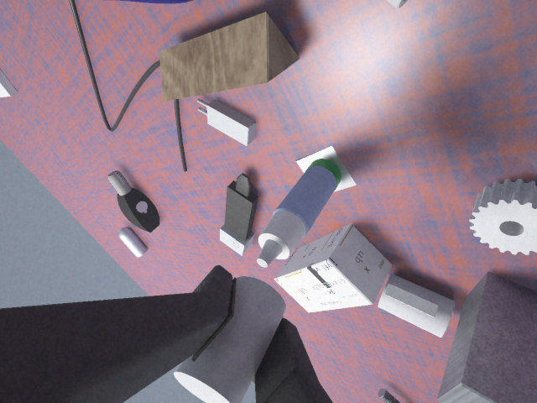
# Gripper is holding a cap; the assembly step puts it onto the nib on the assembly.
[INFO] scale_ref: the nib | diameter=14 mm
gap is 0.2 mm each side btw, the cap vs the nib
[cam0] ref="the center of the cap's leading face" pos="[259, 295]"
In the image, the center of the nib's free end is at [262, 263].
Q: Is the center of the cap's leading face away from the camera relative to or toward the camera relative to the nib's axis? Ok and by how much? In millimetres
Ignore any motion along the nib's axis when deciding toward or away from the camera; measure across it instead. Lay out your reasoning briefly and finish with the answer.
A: Leading end at [259, 295], nib at [262, 263]
Gap along the axis ≈ 11.3 mm
Pushed straight on, it lands at [277, 268]
Its miss has a component of 4.1 px toward the camera
Scale that way ≈ 1.53 px/mm
Offset = 4.1 / 1.53 = 2.7 mm
Final answer: 2.7 mm toward
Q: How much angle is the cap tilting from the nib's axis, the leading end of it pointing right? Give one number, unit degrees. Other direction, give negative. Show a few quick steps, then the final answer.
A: Leading end at [259, 295]
20 mm back along its center line: [225, 356]
If it were straight, that would be at [221, 354]
The difference has a component of 4.5 px right
At about 3.8 px/mm, that's 4.5 / 3.8 = 1.2 mm
Its tail end leans asin(1.2 / 20) = 3° that way, so its leading end points left
Final answer: -3
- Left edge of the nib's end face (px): [257, 259]
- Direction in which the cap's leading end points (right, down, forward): [0.42, -0.61, 0.67]
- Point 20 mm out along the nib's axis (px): [227, 311]
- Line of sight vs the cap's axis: 63°
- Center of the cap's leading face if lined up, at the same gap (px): [243, 288]
